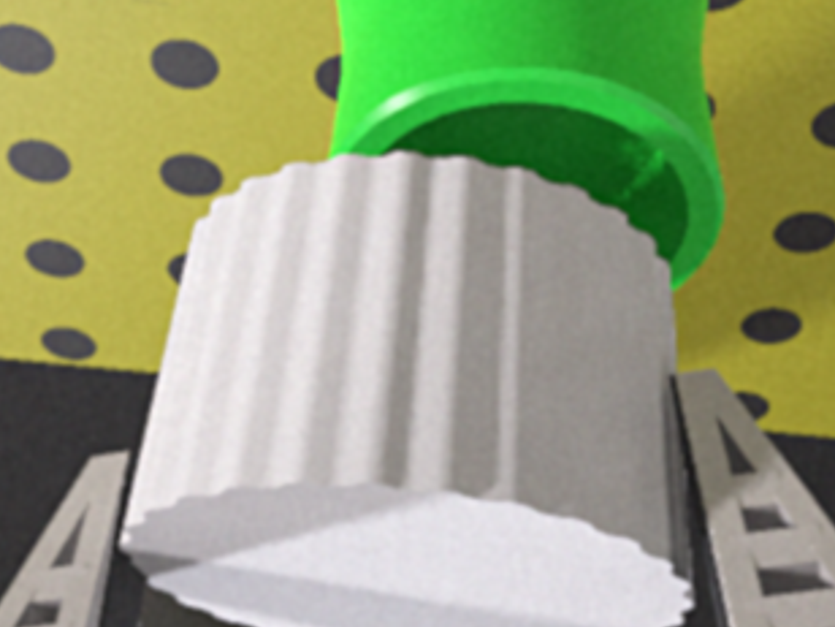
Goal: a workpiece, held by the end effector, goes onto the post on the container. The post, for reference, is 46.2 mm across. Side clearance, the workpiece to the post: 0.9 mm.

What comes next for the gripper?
Swing the workpiece's tail end 10.2° toward the viewer, pivoting on its leading end. Move the workpiece 1.1 cm to the right and 0.3 cm toward the viewer. Then slide it straight on.

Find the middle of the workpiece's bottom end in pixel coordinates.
(428, 282)

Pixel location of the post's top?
(522, 218)

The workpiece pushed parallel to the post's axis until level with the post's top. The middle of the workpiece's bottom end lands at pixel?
(431, 229)

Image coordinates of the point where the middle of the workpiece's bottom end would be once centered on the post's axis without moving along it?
(523, 272)
